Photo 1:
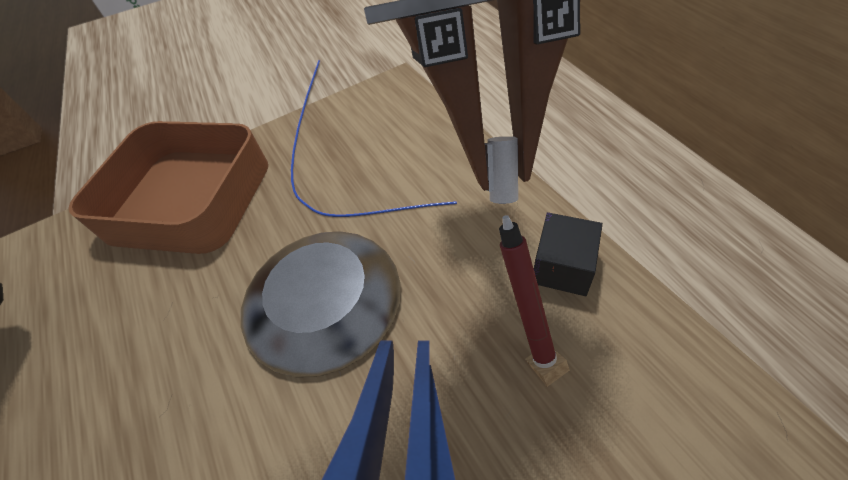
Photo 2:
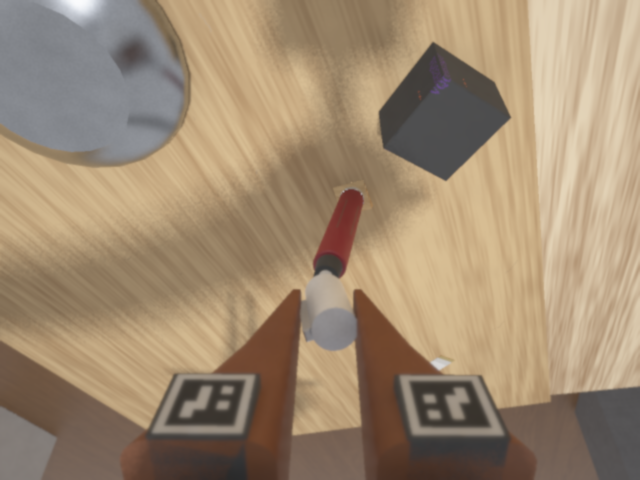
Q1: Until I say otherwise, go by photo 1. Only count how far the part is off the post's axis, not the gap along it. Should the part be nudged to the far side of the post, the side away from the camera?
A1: No

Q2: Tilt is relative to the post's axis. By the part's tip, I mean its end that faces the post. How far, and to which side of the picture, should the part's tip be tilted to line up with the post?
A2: 13° to the right

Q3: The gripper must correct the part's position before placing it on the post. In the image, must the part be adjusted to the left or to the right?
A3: To the left

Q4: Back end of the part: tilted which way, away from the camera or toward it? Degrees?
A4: Away from the camera, 10°

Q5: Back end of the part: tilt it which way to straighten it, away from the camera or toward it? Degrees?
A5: Toward the camera, 10°
